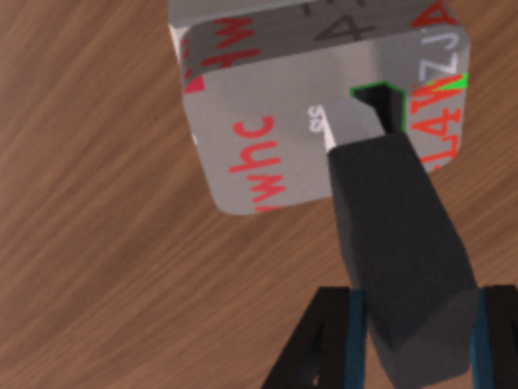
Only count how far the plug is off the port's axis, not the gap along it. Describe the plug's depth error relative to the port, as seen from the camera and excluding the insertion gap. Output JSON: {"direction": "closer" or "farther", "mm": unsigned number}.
{"direction": "closer", "mm": 8.9}

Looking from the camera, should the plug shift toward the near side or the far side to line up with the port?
Far side

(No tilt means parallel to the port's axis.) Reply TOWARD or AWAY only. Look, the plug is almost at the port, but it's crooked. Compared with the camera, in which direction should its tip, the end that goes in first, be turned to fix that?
TOWARD

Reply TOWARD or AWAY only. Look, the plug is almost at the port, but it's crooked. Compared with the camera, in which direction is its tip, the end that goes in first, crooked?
AWAY

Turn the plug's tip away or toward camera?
toward

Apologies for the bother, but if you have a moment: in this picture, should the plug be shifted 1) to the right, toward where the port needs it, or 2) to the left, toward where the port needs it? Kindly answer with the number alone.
1

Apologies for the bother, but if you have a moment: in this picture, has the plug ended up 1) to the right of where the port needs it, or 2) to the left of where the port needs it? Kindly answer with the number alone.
2

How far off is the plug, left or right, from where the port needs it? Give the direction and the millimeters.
6.4 mm left
